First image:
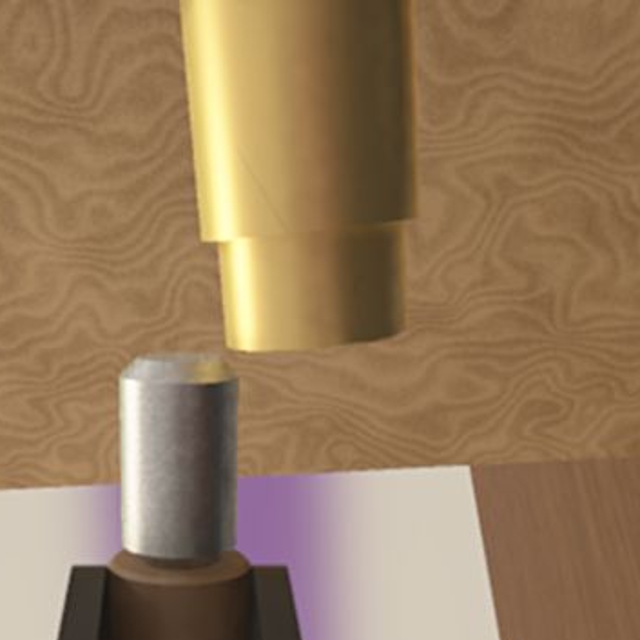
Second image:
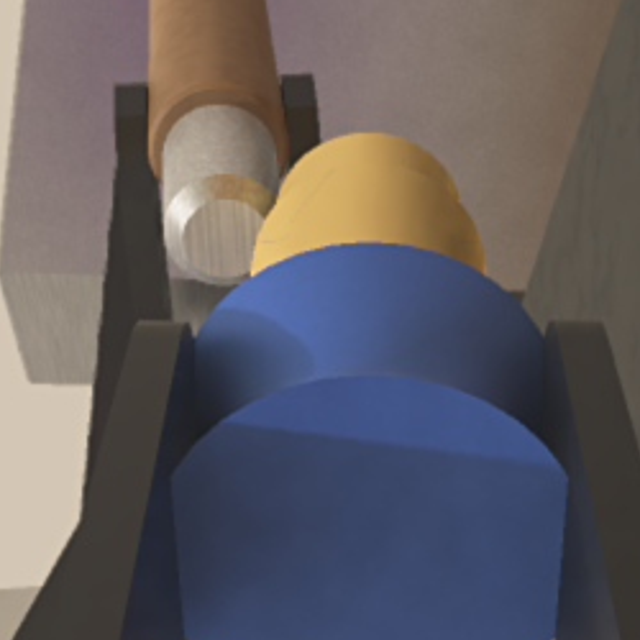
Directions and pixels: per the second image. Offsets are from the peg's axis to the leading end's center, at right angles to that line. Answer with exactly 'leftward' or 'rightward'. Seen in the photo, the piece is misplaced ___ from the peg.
rightward
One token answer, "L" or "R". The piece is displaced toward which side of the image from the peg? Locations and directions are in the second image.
R
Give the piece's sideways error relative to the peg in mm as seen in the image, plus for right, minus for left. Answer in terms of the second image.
+15.4 mm
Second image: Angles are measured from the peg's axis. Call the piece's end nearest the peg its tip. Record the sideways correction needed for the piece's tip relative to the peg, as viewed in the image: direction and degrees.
Left, 6°
